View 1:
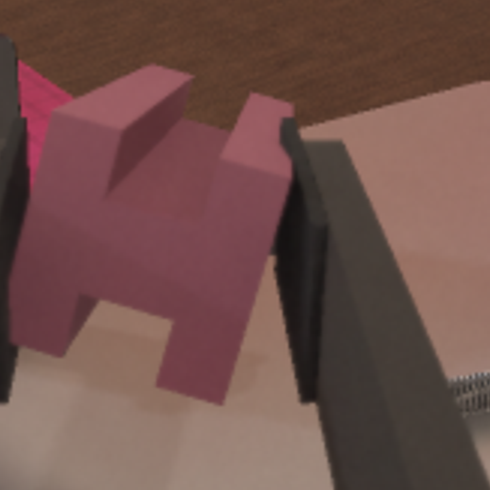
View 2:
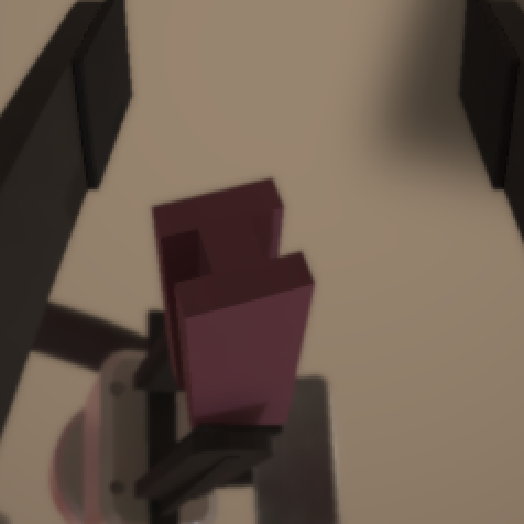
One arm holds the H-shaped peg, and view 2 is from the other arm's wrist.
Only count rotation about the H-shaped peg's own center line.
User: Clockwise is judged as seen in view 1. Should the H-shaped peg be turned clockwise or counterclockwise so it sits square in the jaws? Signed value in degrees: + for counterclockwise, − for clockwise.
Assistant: 15
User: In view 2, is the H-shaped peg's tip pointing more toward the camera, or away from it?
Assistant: toward
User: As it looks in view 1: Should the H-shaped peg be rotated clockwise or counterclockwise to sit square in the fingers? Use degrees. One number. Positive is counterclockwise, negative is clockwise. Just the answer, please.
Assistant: 15
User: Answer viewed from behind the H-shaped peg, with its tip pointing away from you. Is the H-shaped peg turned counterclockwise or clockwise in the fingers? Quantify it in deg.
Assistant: clockwise, 15°
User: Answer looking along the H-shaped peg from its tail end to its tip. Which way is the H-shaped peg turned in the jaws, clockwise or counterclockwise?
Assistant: clockwise
